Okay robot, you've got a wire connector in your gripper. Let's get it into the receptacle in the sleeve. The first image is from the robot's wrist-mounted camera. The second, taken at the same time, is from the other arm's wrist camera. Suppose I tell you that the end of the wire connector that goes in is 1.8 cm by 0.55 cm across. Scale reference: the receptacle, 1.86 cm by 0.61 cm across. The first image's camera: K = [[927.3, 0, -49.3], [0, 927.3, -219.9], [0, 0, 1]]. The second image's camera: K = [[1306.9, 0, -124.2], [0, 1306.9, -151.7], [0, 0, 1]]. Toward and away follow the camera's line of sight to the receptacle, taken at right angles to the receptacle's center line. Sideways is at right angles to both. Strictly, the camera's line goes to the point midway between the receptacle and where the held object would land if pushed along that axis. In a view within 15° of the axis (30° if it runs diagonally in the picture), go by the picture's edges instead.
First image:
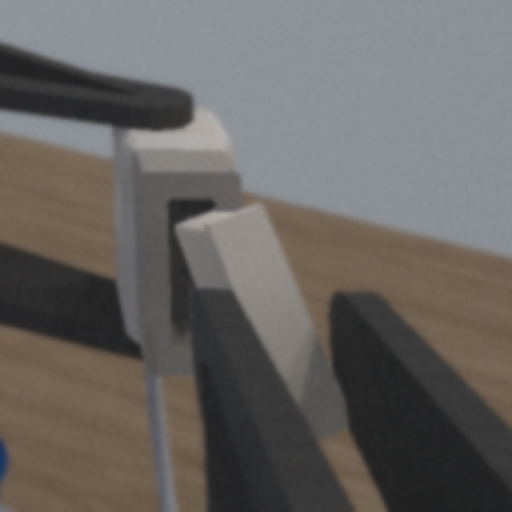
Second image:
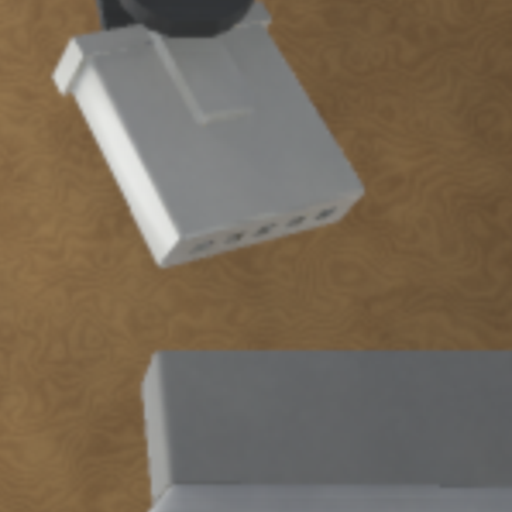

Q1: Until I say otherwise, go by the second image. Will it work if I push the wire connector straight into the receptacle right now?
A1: No. Tilt the wire connector's rear end 21° to the right, pivoting on its leading end. Twist it 18° clockwise, as seen from its rear end. Shift the wire connector 2.4 mm to the right and 1.3 mm nearer to the camera. Then slide it straight in.
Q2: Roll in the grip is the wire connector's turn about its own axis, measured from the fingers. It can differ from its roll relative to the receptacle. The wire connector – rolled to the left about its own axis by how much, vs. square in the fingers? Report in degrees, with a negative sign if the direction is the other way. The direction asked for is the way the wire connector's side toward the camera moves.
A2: -19
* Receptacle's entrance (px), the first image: x=194, y=273
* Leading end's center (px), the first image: x=226, y=300
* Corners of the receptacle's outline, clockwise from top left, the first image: x=167, y=198, x=215, y=198, x=221, y=350, x=172, y=349
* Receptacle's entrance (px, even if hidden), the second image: x=318, y=369
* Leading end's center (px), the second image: x=265, y=230
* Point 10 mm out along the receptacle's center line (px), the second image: x=297, y=235
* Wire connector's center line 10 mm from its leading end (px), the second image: x=205, y=123
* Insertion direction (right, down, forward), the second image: [-0.02, 0.84, -0.55]
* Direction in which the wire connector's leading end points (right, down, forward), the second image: [0.32, 0.73, -0.60]
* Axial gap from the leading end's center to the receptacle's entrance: 11.0 mm
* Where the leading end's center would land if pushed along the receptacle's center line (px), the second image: x=286, y=374
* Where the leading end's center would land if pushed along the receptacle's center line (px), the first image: x=207, y=257
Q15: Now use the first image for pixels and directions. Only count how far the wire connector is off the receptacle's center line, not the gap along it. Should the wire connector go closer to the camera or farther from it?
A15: Farther
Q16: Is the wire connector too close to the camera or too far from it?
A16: Too close
